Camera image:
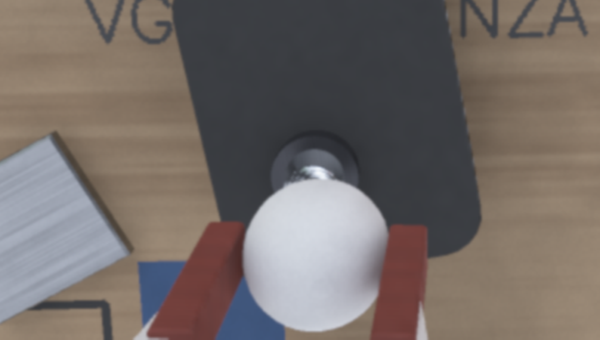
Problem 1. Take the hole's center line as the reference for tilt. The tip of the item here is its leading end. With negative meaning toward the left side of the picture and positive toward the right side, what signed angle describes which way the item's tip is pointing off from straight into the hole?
-9°
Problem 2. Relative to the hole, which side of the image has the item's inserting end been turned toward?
Left
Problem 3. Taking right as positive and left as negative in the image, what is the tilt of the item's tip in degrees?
-9°
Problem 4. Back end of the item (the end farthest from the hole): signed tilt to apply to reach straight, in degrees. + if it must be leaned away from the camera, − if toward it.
3°
